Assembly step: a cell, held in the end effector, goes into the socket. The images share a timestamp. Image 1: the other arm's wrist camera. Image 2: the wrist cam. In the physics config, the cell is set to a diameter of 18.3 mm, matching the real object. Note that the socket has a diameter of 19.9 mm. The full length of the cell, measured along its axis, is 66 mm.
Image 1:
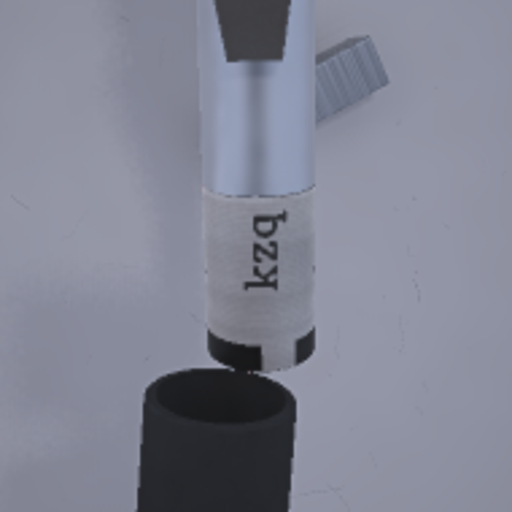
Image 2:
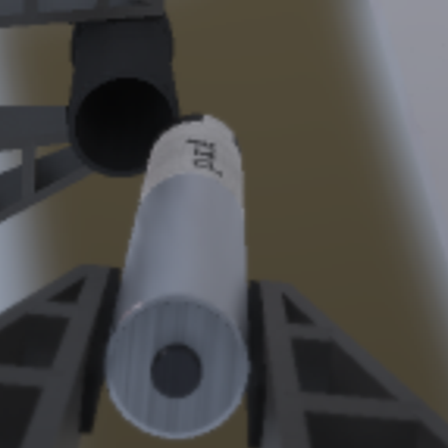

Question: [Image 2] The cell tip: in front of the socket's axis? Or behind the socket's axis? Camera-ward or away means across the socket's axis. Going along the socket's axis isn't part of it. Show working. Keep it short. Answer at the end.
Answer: Image 2: tip at (196, 158), socket at (124, 124)
Image 1: tip at (261, 347), socket at (220, 394)
Let g be the gap along the axis, d the offset away from image 2's camera, and s the offset to the right in image 2
s ≈ 13.5 mm
In image 2 it looks 7.4 mm out along the axis: 0.42 g + 0.9 d - 0.08 s = 7.4
In image 1 it looks 8.1 mm out along the axis: 0.93 g + 0.05 d + 0.37 s = 8.1
Solving: g = 2.9 mm, d = 8.1 mm
Answer: behind
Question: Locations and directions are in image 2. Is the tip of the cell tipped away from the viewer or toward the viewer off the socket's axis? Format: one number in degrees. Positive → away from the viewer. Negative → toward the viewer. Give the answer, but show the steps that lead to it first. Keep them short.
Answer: If it were straight, the cell would be seen about 28° from end-on
It's seen about 22° from end-on
Its back end leans 28 - 22 = 6° toward the viewer, so its tip points away from the viewer
Answer: 6
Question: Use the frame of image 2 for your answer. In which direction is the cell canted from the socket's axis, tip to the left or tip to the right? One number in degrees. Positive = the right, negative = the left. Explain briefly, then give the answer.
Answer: Tip at (196, 158)
50 mm back along its center line: (183, 299)
If it were straight, that would be at (229, 328)
The difference has a component of 43.0 px to the left
At about 7.05 px/mm, that's 43.0 / 7.05 = 6.1 mm
Its back end leans asin(6.1 / 50) = 7° that way, so its tip points to the right
Answer: 7
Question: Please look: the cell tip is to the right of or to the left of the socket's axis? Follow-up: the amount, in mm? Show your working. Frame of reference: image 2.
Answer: Tip at (196, 158), socket at (124, 124)
Gap along the axis ≈ 2.9 mm
Pushed straight in, it lands at (194, 151)
Its miss has a component of 67.0 px to the right
Scale that way ≈ 4.95 px/mm
Offset = 67.0 / 4.95 = 13.5 mm
Answer: right, 13.5 mm
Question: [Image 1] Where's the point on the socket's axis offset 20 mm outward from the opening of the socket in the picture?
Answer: (230, 263)
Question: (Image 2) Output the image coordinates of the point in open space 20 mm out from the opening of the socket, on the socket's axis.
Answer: (125, 174)
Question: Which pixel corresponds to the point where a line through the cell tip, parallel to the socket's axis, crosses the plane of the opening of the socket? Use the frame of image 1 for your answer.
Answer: (259, 363)
